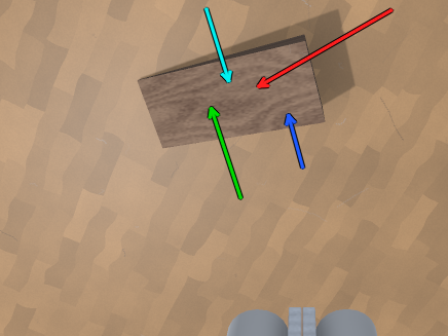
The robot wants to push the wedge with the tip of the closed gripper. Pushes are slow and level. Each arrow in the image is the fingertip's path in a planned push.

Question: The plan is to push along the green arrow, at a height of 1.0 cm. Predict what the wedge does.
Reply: It slides, and turns clockwise by about 30° (seen from above).
